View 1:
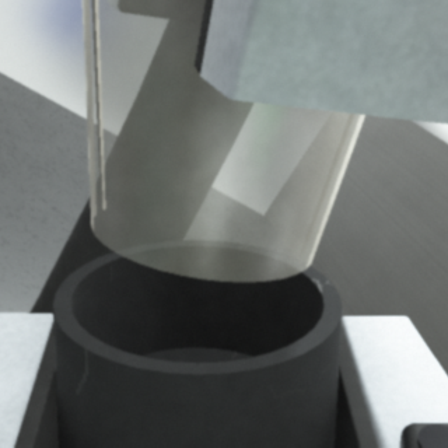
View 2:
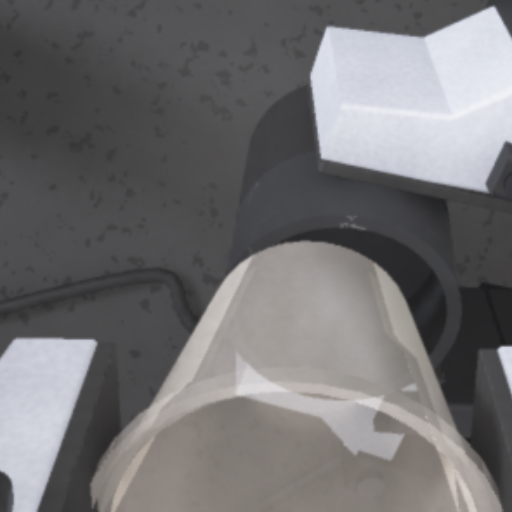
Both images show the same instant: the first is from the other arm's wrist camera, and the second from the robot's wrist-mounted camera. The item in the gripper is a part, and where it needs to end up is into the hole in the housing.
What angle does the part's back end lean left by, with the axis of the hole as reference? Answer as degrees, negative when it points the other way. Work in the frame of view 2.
0
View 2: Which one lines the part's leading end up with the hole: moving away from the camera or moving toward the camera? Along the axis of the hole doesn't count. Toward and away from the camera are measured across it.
away
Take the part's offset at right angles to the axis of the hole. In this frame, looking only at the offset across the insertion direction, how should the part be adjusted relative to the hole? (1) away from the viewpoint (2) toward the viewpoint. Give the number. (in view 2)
1
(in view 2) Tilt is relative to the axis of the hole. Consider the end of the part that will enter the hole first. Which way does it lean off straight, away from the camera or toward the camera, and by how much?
Away from the camera, 8°
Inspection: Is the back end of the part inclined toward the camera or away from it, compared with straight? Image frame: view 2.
The back end is inclined 8° toward the camera.
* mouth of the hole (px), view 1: (197, 295)
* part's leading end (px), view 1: (202, 235)
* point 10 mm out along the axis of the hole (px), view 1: (198, 211)
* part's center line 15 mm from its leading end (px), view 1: (221, 110)
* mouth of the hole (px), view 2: (340, 313)
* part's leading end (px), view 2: (309, 331)
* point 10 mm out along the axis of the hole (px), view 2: (339, 367)
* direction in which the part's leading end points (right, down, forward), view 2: [0.05, -0.35, 0.93]
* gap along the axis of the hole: 5.5 mm
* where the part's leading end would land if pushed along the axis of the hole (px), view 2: (311, 302)
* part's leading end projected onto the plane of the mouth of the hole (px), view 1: (202, 278)
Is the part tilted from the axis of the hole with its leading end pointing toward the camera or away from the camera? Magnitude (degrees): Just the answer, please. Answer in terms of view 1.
toward, 3 deg
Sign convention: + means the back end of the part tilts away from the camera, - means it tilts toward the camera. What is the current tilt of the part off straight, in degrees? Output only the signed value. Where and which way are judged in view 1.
+3
